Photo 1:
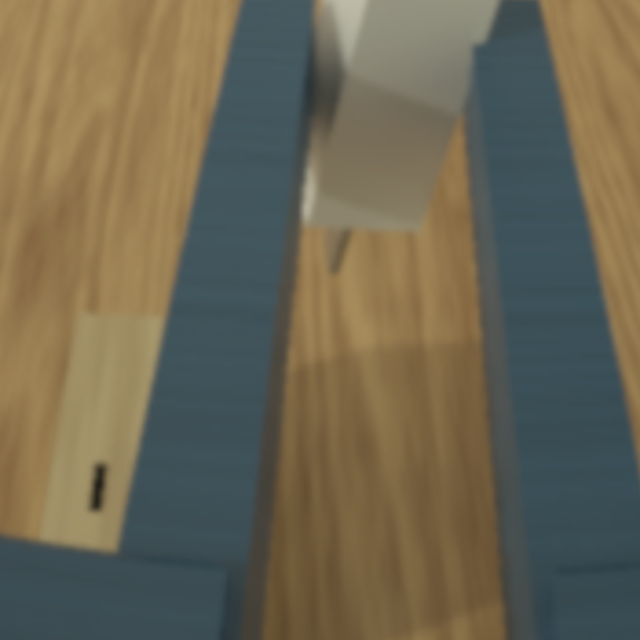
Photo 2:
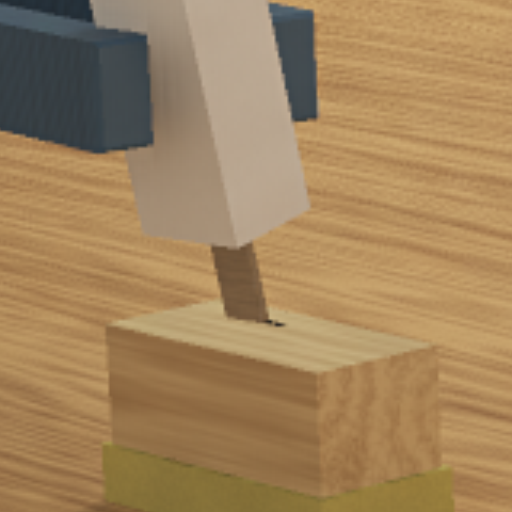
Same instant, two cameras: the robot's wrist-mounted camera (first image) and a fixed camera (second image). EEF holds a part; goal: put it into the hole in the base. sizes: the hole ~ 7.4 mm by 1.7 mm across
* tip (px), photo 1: (330, 255)
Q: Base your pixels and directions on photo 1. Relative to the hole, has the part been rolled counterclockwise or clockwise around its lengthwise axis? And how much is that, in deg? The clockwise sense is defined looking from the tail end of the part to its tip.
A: counterclockwise, 6°
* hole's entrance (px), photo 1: (98, 487)
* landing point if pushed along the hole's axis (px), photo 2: (251, 393)
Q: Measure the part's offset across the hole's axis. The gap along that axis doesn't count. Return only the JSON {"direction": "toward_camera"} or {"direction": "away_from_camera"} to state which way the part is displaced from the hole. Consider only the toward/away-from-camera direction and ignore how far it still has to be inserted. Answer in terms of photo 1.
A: {"direction": "away_from_camera"}
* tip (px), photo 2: (247, 318)
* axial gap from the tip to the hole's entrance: 10.3 mm
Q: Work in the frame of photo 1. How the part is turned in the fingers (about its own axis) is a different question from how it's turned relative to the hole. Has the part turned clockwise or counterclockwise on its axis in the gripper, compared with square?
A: counterclockwise
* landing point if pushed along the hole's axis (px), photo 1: (331, 304)
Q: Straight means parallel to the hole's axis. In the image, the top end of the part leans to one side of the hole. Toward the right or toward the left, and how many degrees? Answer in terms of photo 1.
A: Toward the right, 12°
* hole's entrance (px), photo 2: (266, 321)
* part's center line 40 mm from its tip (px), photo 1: (401, 14)
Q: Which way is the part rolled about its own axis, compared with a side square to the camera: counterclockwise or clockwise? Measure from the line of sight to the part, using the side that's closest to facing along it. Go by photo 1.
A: counterclockwise
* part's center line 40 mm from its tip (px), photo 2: (185, 33)
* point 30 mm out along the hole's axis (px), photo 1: (52, 335)
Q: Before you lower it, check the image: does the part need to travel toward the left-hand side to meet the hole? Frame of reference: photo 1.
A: Yes
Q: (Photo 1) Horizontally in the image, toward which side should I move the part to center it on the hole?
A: The left.
